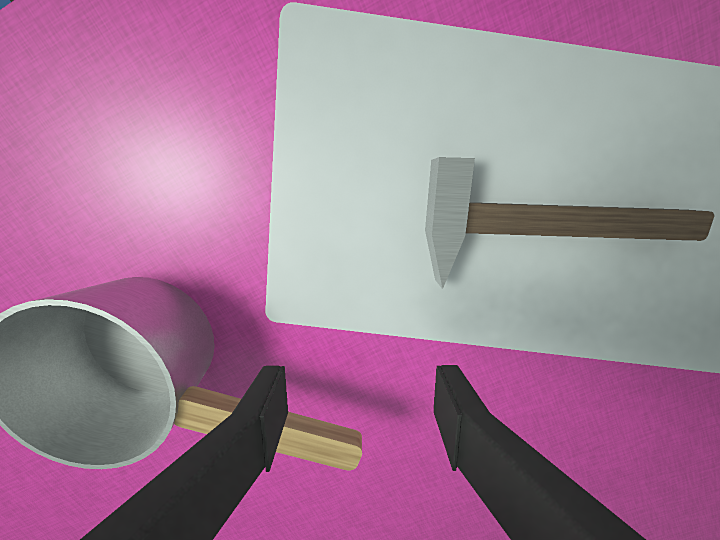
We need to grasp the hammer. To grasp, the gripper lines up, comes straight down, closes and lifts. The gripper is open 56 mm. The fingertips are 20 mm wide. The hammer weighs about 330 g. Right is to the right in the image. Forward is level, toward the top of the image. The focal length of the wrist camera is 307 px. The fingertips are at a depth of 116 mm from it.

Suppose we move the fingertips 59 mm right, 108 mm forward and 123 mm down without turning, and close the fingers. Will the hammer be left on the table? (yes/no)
yes
